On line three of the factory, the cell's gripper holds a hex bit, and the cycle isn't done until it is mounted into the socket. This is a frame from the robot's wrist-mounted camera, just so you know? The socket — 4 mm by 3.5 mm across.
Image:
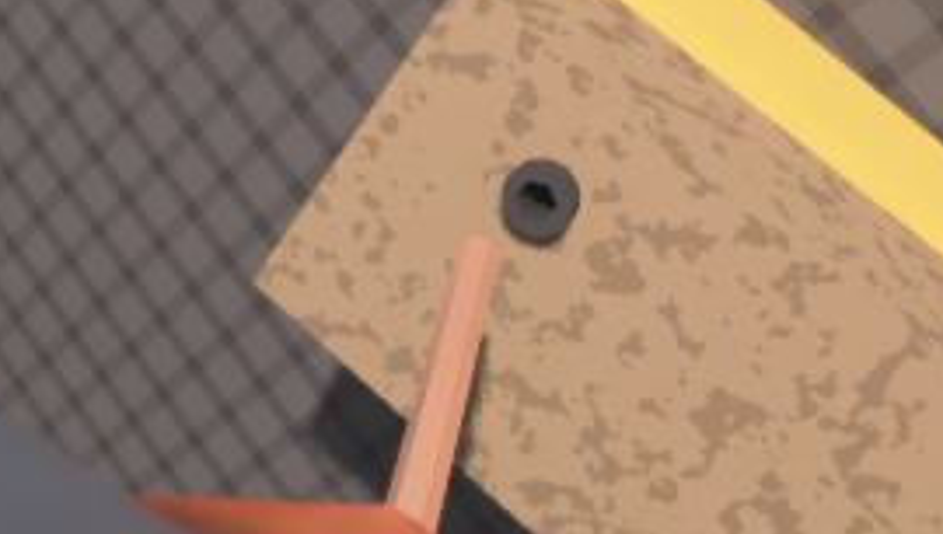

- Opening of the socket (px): (536, 201)
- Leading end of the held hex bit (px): (478, 252)
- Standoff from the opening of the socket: 14.2 mm
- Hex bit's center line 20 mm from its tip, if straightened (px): (372, 344)
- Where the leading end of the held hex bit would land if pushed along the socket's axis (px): (536, 201)

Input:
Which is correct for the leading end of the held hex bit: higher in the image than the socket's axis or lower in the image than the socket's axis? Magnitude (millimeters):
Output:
0.0 mm

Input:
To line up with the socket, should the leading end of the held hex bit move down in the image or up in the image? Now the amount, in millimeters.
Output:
0.0 mm

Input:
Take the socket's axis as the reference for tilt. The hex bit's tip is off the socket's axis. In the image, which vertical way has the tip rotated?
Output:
Up

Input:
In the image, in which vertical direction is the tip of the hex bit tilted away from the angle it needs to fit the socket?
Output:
Up
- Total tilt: 18°
